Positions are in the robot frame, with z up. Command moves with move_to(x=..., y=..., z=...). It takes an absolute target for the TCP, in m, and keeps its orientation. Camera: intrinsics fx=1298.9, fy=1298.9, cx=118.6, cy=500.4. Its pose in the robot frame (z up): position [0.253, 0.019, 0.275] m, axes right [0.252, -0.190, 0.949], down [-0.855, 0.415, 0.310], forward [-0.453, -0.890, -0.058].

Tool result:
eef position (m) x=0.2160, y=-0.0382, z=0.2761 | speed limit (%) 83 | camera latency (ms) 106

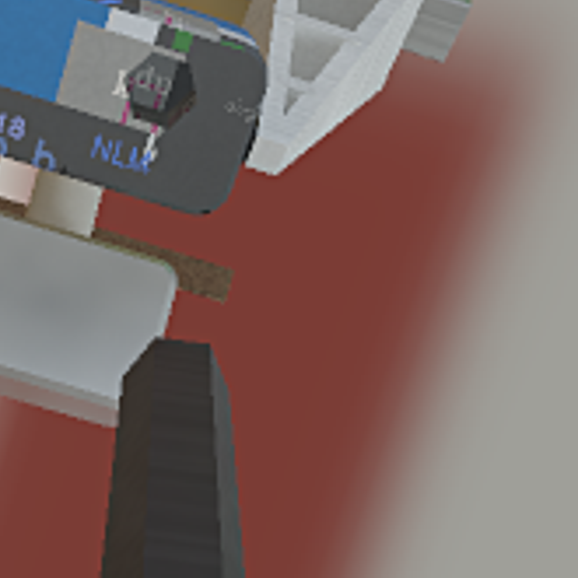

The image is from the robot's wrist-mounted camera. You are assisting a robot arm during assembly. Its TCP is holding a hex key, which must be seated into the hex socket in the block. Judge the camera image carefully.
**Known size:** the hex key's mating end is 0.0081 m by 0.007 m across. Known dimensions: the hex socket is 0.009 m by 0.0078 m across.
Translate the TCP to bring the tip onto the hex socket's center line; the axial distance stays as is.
move_to(x=0.2252, y=-0.0377, z=0.2733)

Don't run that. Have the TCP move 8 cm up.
move_to(x=0.2160, y=-0.0382, z=0.3561)
